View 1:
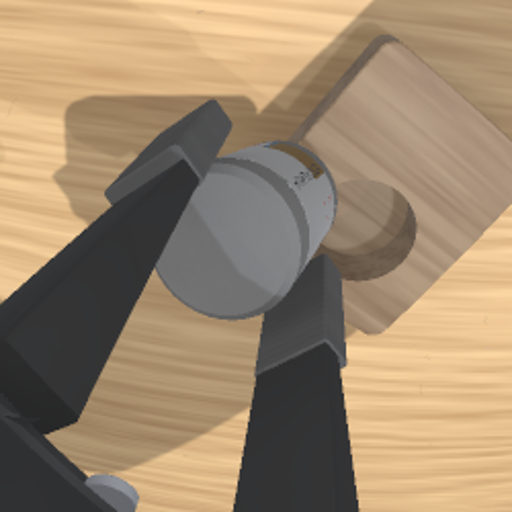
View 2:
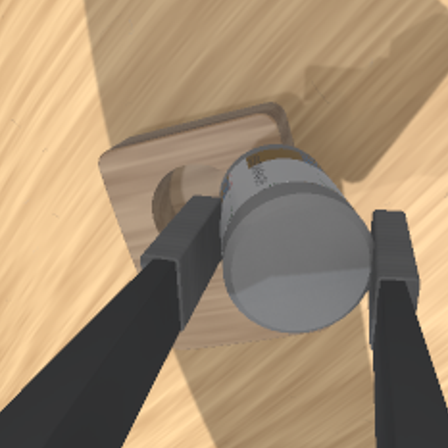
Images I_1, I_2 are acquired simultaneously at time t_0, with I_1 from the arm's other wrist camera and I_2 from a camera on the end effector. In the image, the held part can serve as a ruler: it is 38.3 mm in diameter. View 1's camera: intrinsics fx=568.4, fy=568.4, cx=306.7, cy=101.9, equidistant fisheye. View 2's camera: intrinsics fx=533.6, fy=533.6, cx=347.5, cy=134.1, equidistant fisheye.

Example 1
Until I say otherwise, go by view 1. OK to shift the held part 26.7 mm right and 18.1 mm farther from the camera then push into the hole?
No. Swing the held part's tail end 10 degrees right and 11 degrees farther from the camera, pivoting on its leading end. Then make that move, and guide it straight in.
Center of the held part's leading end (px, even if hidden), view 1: (280, 198)
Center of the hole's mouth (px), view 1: (360, 232)
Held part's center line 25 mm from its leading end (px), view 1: (259, 214)
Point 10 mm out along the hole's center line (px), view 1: (362, 245)
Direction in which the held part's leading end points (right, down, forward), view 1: [0.20, -0.03, 0.98]
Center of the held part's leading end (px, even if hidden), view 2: (274, 197)
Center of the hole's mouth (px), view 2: (201, 215)
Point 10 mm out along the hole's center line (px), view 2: (193, 225)
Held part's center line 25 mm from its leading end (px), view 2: (283, 222)
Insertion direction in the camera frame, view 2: [0.02, -0.23, 0.97]
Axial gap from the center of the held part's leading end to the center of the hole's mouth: 9.7 mm
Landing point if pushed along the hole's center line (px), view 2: (278, 188)
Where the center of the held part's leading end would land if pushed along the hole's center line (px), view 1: (282, 187)
